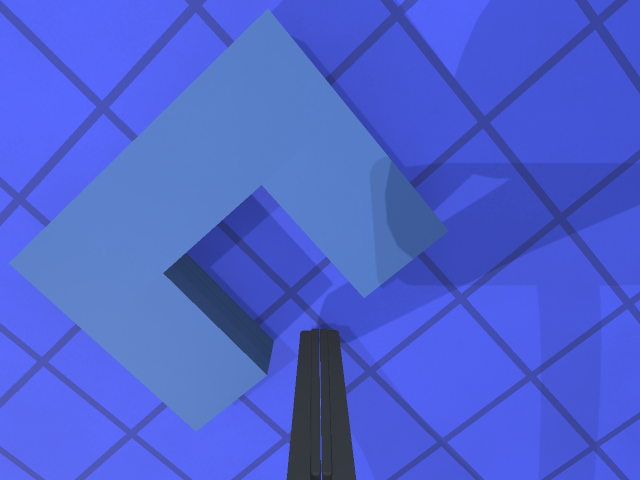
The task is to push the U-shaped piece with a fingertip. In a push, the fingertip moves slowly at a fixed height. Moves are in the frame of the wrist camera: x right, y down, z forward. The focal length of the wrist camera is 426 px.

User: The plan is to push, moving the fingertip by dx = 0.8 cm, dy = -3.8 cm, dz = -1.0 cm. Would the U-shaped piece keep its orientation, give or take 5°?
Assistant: No.
